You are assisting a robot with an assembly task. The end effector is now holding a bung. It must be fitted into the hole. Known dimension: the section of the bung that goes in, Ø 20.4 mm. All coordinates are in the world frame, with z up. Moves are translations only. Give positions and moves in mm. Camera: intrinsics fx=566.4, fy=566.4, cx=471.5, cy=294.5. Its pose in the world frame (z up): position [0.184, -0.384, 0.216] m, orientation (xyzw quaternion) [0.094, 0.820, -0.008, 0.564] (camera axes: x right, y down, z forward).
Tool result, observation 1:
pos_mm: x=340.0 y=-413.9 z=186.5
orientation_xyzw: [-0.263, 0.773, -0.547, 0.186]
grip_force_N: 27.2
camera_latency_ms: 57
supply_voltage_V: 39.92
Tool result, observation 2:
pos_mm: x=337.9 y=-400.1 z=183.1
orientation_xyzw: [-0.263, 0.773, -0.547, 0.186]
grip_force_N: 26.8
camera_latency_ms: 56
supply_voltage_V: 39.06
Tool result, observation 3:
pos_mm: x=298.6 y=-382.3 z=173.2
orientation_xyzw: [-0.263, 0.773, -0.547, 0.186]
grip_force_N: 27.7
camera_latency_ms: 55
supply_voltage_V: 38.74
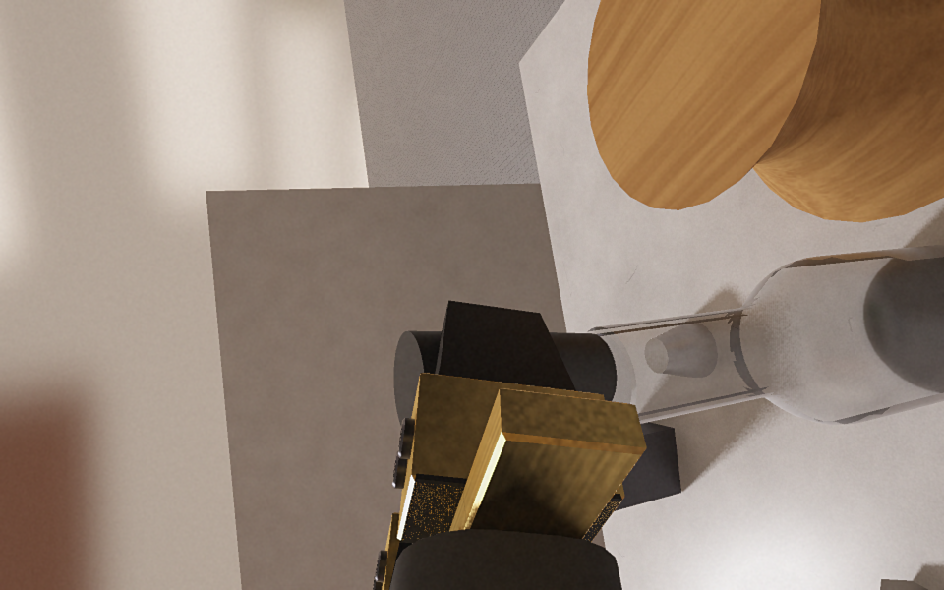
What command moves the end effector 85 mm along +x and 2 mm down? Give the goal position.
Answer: x=383.6 y=-382.3 z=171.2
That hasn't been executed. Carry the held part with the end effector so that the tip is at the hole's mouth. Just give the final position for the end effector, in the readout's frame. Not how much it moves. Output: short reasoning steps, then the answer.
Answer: Now at x=298.6 y=-382.3 z=173.2
Move by x=0.8 y=1.6 z=-3.6
x: 298.6 + 0.8 = 299.4
y: -382.3 + 1.6 = -380.7
z: 173.2 - 3.6 = 169.6
Answer: x=299.4 y=-380.7 z=169.6
